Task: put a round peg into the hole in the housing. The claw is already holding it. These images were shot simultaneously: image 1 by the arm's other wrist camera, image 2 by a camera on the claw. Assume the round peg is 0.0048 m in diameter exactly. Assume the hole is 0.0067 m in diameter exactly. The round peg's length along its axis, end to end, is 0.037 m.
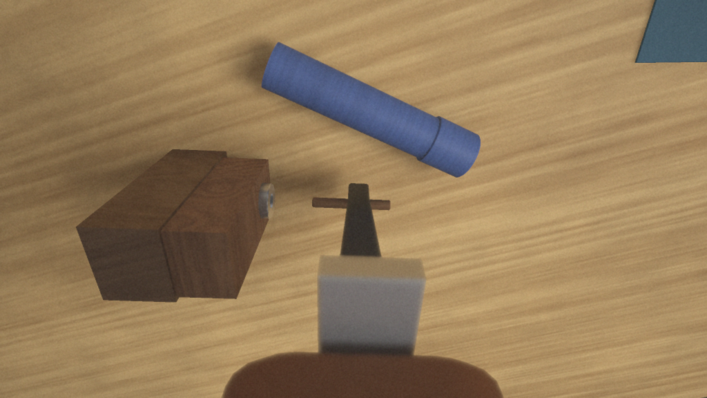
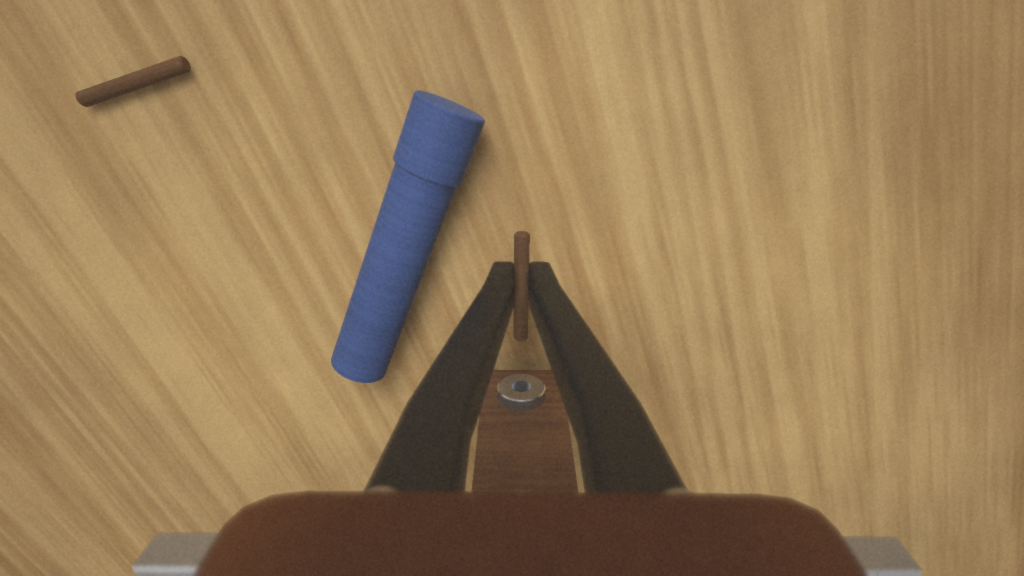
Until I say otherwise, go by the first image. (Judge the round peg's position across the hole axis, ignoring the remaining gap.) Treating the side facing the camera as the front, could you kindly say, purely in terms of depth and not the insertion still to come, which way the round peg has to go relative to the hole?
Toward the back
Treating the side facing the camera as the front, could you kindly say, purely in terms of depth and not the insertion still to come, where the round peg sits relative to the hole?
In front of it
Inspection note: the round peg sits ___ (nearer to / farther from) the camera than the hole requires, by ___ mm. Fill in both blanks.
Nearer to, 0.9 mm
